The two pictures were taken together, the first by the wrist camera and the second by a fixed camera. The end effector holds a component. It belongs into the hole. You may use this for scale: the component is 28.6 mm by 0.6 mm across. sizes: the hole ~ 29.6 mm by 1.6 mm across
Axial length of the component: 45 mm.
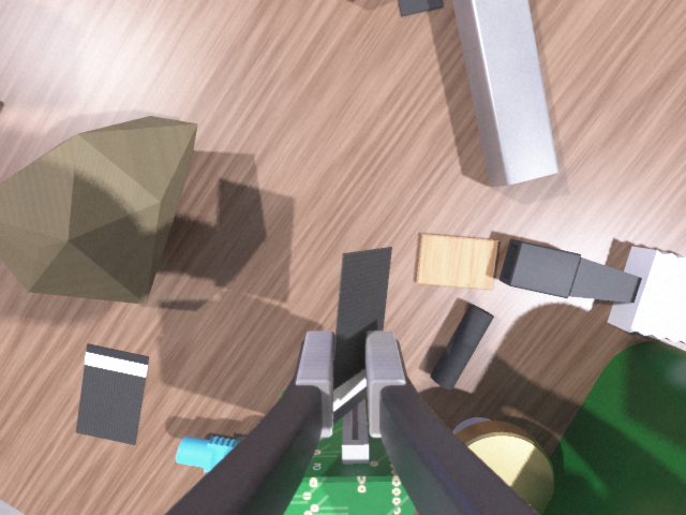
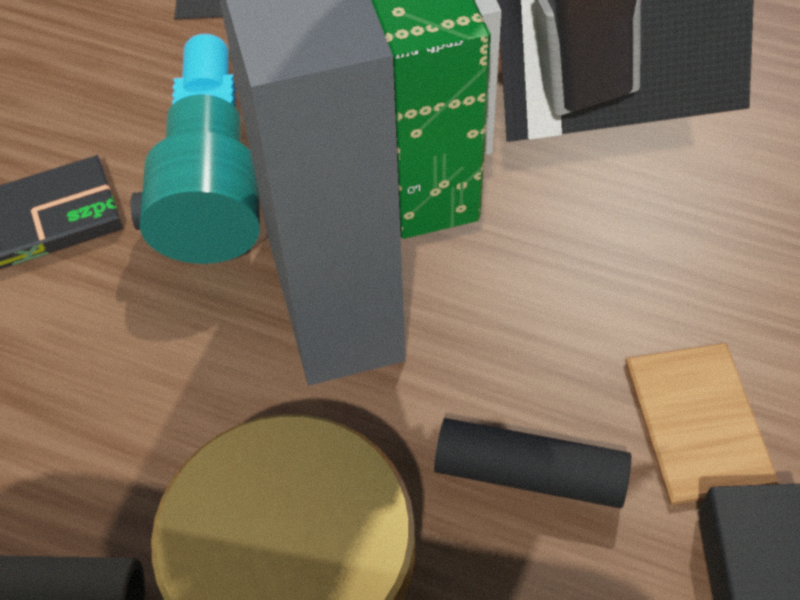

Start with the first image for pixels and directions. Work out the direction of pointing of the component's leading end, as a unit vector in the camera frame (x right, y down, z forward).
[-0.09, 0.99, 0.14]
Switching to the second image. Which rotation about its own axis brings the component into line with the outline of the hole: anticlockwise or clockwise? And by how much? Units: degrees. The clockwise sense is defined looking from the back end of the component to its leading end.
Anticlockwise, 30°
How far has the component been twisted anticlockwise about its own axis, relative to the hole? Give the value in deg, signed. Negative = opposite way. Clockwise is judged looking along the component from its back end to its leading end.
-30
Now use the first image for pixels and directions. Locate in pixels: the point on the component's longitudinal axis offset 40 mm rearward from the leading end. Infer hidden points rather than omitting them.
[368, 268]
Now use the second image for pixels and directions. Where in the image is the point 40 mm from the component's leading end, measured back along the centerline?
[724, 33]
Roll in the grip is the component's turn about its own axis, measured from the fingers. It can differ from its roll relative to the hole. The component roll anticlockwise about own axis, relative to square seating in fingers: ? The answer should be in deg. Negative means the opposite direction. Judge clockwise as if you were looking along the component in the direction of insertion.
-30
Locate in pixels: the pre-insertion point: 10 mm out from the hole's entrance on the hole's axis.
[544, 62]
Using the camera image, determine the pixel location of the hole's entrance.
[490, 74]
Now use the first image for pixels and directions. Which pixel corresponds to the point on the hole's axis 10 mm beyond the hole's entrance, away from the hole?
[353, 376]
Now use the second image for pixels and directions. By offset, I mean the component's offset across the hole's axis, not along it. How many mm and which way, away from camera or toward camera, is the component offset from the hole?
1.4 mm toward the camera.
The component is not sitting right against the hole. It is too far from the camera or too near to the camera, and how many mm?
Too near to the camera, by 1.4 mm.
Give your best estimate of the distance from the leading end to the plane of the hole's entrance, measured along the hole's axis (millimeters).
2.0 mm
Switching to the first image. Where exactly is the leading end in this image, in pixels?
[354, 405]
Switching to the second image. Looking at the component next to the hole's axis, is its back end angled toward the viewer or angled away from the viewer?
Toward
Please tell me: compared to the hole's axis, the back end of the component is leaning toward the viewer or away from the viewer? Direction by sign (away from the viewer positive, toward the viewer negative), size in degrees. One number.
-5
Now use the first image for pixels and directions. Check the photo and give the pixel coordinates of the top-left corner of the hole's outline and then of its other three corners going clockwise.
[351, 385], [356, 385], [358, 439], [352, 439]
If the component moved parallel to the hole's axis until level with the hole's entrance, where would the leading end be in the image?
[354, 412]
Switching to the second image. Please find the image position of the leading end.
[501, 63]
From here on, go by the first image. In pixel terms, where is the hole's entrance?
[354, 408]
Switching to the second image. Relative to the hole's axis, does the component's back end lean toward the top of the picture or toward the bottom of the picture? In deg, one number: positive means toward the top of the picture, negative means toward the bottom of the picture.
-5
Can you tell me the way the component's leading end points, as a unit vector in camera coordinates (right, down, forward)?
[-0.99, 0.14, -0.06]
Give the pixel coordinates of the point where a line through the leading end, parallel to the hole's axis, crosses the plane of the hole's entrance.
[491, 66]
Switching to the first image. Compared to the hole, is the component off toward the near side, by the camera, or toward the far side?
Toward the near side, 2.0 mm.
